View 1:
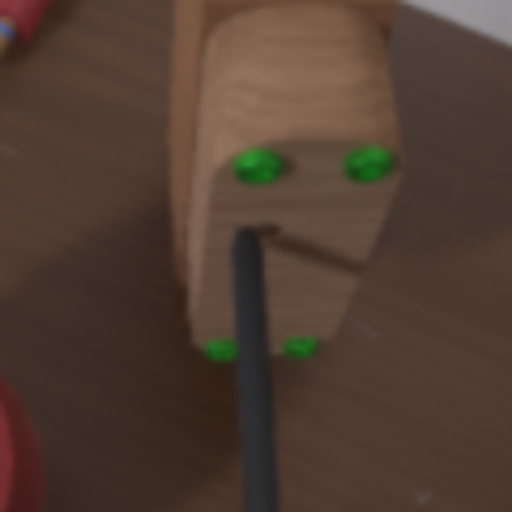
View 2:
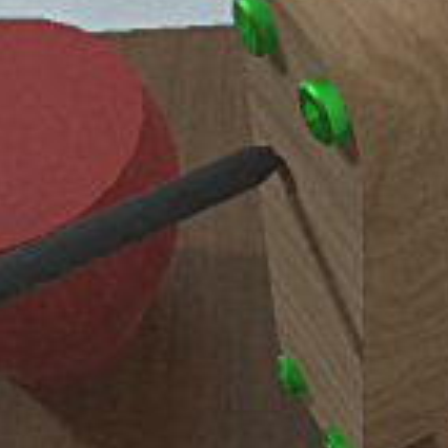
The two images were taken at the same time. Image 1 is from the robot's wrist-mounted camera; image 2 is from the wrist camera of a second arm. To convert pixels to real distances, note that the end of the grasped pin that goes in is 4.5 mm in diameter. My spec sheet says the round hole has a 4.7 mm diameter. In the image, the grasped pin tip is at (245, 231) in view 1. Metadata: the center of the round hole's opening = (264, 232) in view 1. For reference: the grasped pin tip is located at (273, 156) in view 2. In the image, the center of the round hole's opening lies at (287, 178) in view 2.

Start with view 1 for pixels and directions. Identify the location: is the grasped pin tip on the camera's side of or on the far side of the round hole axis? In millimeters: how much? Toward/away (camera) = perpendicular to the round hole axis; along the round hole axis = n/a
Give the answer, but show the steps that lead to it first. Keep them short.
View 1: tip at (245, 231), round hole at (264, 232)
View 2: tip at (273, 156), round hole at (287, 178)
Let g be the gap along the axis, d the offset away from view 1's camera, and s the offset to the right in view 1
s ≈ -2.6 mm
In view 1 it looks -0.4 mm out along the axis: 0.9 g + 0.44 d = -0.4
In view 2 it looks -2.7 mm across the axis (down is positive): 0.72 d + 0.69 s = -2.7
Solving: g = 0.2 mm, d = -1.3 mm
=> camera's side, 1.3 mm

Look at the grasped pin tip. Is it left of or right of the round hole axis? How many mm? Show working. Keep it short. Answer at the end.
Tip at (245, 231), round hole at (264, 232)
Gap along the axis ≈ 0.2 mm
Pushed straight in, it lands at (245, 230)
Its miss has a component of 19.1 px left
Scale that way ≈ 7.26 px/mm
Offset = 19.1 / 7.26 = 2.6 mm
=> left, 2.6 mm

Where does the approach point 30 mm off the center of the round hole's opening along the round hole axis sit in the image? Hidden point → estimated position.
(279, 442)

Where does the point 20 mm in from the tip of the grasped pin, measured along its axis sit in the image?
(254, 368)

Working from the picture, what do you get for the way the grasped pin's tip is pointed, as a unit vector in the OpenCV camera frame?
[-0.01, -0.82, 0.57]

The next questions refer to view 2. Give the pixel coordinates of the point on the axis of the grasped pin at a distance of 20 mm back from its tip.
(108, 230)

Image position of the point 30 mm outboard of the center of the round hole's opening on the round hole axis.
(35, 292)

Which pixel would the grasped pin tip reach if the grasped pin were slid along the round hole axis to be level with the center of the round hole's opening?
(274, 156)

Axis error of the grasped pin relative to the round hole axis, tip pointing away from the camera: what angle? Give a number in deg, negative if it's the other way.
0
